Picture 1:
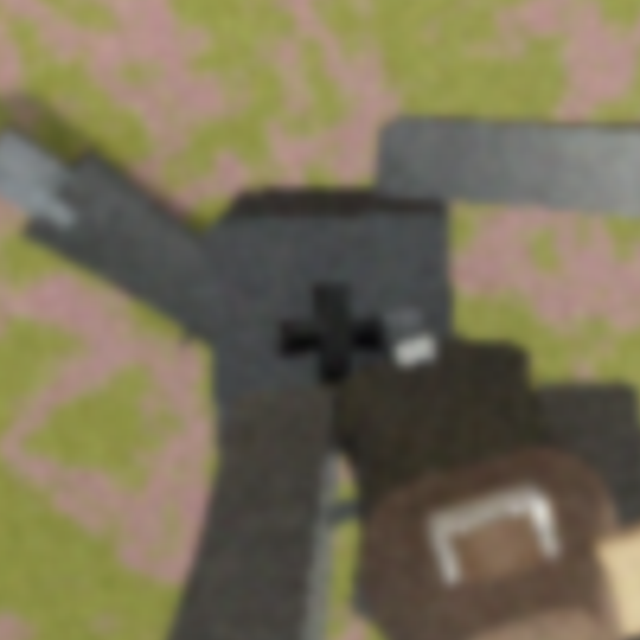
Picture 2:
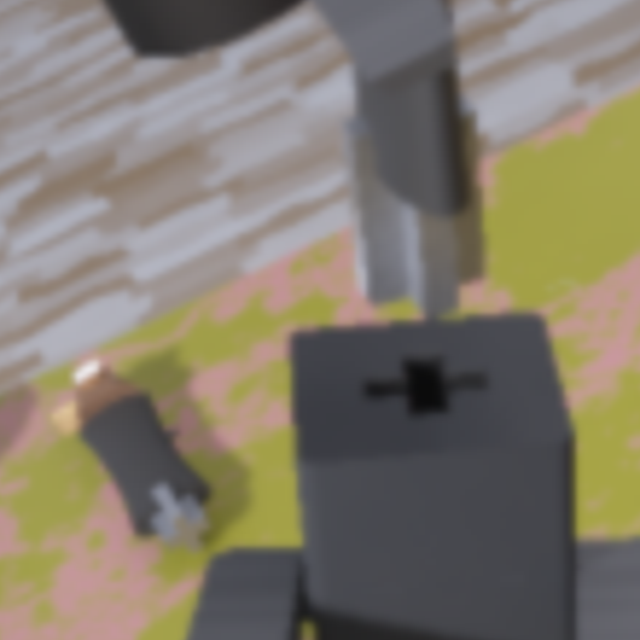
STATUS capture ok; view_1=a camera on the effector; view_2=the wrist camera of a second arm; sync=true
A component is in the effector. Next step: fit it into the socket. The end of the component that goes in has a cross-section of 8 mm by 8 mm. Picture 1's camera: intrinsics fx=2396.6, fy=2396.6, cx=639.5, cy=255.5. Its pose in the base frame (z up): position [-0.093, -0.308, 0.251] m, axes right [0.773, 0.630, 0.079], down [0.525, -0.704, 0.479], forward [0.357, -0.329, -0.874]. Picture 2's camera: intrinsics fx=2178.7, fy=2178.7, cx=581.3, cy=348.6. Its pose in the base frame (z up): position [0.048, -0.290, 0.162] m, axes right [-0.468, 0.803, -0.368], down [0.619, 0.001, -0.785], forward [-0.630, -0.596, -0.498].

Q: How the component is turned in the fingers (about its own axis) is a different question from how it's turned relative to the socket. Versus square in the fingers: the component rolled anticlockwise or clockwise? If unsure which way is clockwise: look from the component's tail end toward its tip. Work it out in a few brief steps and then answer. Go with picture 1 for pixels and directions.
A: Across its tip, its midline runs from (364, 375) to (464, 345)
Square in the fingers, that would run from (362, 363) to (465, 357)
So it's rolled about 14° anticlockwise
=> anticlockwise

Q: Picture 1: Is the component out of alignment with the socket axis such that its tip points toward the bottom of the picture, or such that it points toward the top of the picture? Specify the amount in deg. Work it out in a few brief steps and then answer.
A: Tip at (414, 360)
50 mm back along its center line: (487, 545)
If it were straight, that would be at (397, 527)
The difference has a component of 21.0 px toward the bottom of the picture
At about 18.35 px/mm, that's 21.0 / 18.35 = 1.1 mm
Its tail end leans asin(1.1 / 50) = 1° that way, so its tip points toward the top of the picture
=> up, 1 degree

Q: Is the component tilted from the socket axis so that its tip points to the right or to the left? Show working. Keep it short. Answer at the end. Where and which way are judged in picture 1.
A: Tip at (414, 360)
50 mm back along its center line: (487, 545)
If it were straight, that would be at (397, 527)
The difference has a component of 89.9 px to the right
At about 18.88 px/mm, that's 89.9 / 18.88 = 4.8 mm
Its tail end leans asin(4.8 / 50) = 6° that way, so its tip points to the left
=> left

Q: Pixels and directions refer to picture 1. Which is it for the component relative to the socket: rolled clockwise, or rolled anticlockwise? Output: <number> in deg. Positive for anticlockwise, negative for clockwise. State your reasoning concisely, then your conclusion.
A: Across its tip, its midline runs from (364, 375) to (464, 345)
Matched to the socket, that would run from (362, 363) to (465, 357)
So it's rolled about 14° anticlockwise
=> 14
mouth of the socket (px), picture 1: (331, 336)
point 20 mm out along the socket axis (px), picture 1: (316, 384)
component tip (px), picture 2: (422, 285)
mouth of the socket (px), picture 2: (426, 382)
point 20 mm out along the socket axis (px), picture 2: (410, 117)
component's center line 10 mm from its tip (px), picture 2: (411, 150)
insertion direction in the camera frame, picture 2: [0.02, 0.87, 0.49]
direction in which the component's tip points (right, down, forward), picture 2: [0.03, 0.82, 0.57]
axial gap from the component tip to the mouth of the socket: 11.1 mm
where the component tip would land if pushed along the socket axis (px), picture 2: (431, 431)
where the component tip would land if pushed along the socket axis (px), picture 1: (416, 335)
